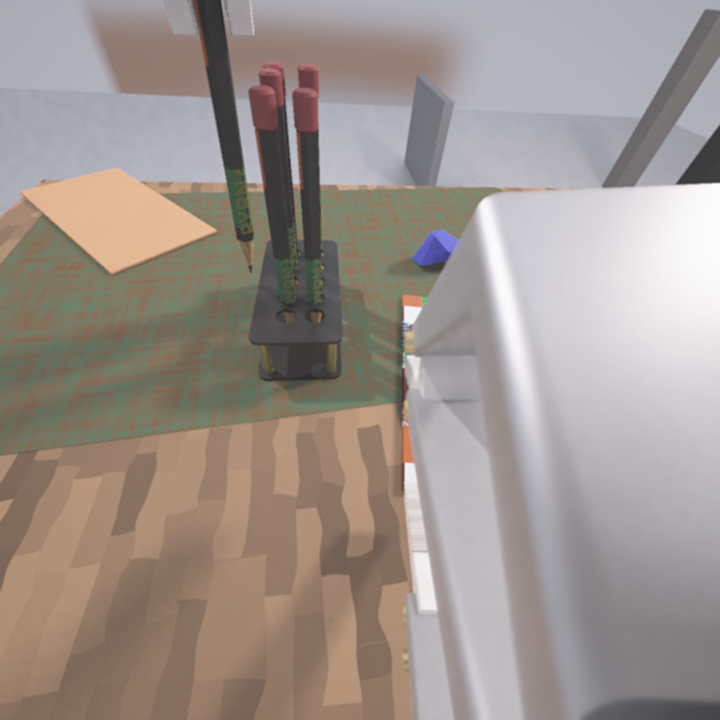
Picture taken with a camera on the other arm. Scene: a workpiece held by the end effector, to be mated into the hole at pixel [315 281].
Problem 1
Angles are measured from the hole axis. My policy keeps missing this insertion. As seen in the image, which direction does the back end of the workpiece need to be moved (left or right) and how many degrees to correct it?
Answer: Left, 3 degrees
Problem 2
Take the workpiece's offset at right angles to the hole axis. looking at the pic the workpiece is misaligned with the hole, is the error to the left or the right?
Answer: to the left
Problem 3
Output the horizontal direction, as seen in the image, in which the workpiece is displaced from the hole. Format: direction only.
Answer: left
